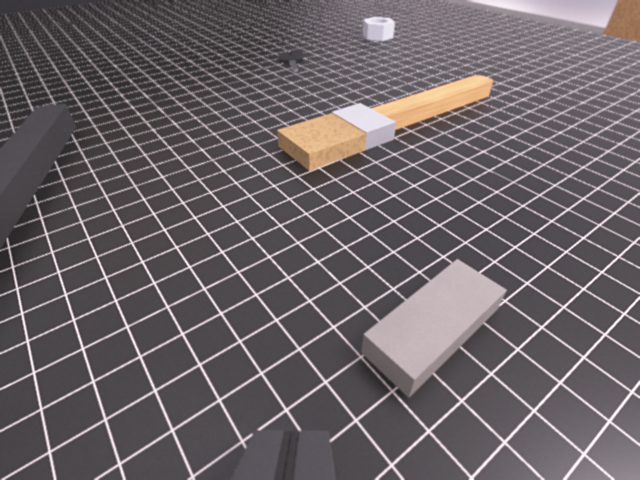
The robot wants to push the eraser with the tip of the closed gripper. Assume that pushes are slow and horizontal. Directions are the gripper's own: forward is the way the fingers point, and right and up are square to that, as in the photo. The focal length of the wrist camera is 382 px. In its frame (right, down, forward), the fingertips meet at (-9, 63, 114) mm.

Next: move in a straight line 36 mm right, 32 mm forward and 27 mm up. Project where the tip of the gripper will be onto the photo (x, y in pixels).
(393, 332)

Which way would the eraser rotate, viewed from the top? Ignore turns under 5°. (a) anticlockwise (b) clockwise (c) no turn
b
